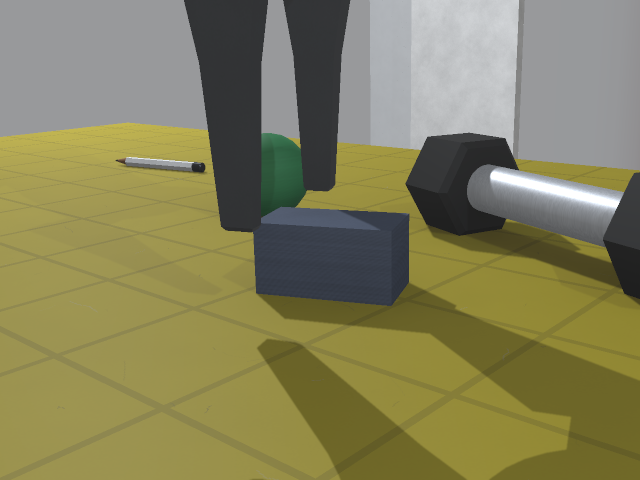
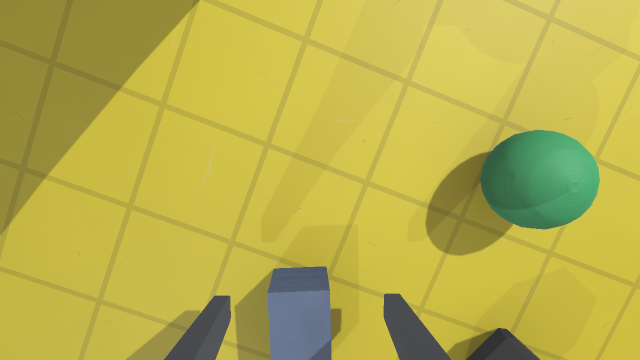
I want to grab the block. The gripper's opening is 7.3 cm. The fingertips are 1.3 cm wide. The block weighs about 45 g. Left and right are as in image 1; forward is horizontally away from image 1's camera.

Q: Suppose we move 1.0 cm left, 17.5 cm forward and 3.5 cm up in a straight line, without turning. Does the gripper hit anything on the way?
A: No.
